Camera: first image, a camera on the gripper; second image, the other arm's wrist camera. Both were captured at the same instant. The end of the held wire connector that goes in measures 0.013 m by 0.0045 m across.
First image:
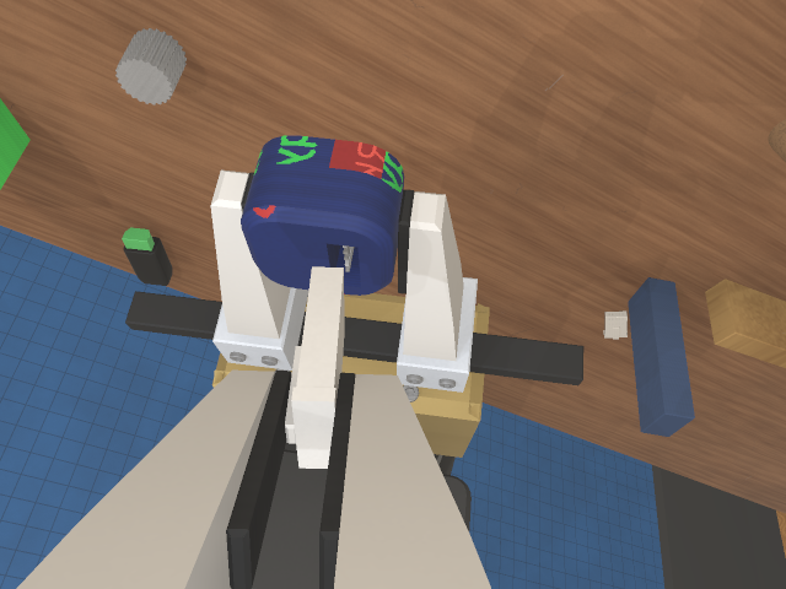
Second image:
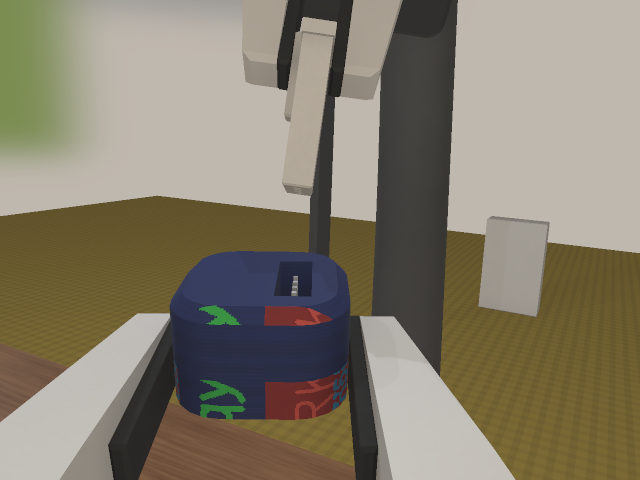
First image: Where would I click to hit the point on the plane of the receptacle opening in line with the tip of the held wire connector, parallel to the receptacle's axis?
(341, 237)
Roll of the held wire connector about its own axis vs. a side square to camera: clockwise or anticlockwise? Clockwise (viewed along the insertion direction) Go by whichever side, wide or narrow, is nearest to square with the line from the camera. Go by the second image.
Clockwise
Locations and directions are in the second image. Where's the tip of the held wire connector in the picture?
(297, 190)
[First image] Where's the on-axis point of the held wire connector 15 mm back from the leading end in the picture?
(321, 376)
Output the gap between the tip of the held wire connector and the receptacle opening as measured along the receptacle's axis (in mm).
11 mm
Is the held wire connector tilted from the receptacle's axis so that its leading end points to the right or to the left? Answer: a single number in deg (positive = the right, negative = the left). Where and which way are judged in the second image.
-8
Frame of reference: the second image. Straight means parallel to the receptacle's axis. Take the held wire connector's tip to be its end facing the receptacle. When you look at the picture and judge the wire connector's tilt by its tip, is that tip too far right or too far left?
The tip is too far left.
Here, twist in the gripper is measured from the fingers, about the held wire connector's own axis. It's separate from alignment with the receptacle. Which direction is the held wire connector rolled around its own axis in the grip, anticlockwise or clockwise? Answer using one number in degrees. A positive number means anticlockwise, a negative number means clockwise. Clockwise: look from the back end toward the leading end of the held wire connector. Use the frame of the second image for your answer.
0
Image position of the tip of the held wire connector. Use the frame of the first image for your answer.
(329, 298)
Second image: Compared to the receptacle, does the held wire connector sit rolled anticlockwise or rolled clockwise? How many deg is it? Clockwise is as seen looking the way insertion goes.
Clockwise, 1 deg
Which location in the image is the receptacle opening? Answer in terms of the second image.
(294, 277)
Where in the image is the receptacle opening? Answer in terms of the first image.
(344, 266)
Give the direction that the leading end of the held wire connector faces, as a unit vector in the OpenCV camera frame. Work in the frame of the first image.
[0.00, -0.69, 0.72]
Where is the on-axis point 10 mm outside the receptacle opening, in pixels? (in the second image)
(294, 212)
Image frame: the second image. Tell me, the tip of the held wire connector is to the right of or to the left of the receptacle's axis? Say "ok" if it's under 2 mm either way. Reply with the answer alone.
ok
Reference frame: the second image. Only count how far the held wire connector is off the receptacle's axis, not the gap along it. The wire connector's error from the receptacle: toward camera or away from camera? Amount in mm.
Away from camera, 9 mm.
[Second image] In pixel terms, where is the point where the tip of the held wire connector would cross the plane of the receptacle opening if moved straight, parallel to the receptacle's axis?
(297, 256)
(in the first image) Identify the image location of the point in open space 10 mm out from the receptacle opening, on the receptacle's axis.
(334, 319)
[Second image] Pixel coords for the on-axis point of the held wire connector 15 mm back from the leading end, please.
(311, 97)
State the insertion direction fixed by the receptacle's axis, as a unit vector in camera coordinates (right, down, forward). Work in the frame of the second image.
[-0.02, 0.95, 0.31]
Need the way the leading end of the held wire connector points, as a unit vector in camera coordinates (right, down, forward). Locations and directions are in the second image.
[-0.14, 0.99, -0.01]
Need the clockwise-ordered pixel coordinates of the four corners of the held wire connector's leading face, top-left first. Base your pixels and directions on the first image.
(312, 265), (343, 266), (344, 328), (316, 327)
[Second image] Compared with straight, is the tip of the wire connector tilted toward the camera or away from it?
The tip is tilted 18° toward the camera.
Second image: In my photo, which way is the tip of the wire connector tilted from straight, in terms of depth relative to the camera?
Toward the camera
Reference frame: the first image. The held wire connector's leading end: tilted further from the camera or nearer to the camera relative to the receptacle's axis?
Further
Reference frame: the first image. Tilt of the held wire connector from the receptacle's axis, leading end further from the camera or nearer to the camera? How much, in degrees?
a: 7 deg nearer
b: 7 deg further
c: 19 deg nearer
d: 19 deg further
d
